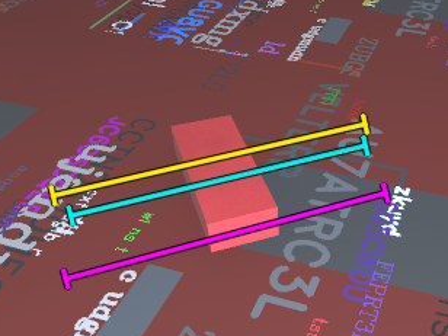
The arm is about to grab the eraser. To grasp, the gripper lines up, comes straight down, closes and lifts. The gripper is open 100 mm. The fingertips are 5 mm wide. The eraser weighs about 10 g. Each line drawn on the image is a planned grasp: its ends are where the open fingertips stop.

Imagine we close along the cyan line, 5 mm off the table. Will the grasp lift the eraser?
Yes
